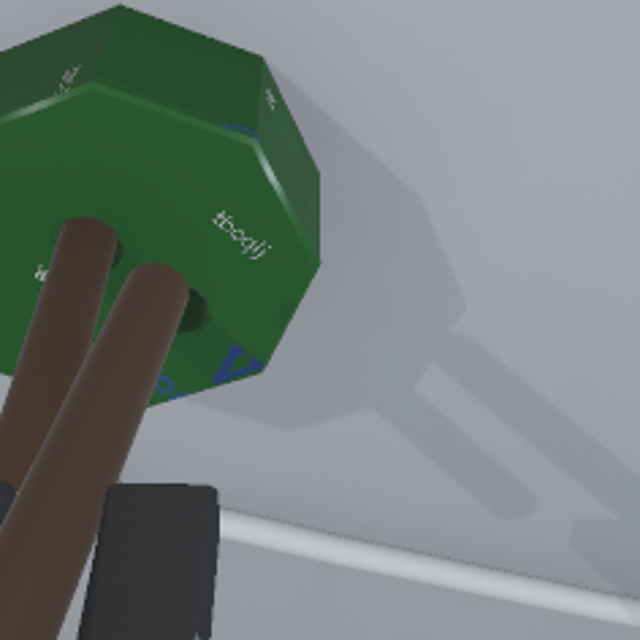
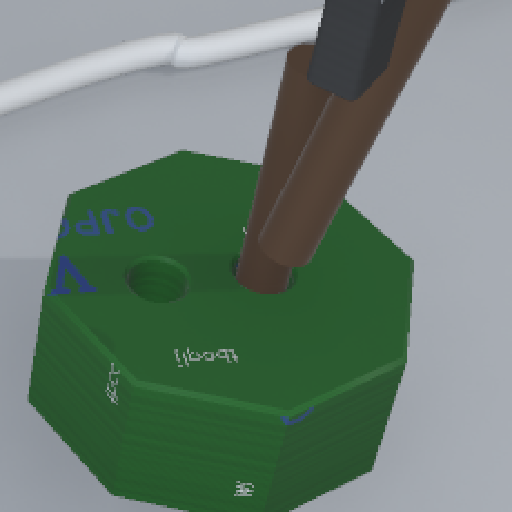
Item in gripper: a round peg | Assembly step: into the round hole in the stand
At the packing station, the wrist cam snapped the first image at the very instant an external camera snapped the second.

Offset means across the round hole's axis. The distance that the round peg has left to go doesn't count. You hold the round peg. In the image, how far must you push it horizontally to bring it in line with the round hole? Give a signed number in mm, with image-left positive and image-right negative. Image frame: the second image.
+17.5 mm

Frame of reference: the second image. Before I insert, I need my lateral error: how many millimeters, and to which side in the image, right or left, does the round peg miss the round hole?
17.5 mm, right

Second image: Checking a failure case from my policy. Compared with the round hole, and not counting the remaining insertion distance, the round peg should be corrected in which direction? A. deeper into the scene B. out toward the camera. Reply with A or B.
A

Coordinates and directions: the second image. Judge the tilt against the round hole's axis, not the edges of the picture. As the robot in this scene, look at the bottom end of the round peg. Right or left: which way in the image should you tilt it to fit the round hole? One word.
right

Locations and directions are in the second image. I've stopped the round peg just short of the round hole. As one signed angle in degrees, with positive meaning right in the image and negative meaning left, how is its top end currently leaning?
11°

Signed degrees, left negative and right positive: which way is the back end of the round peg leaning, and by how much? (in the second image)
+11°
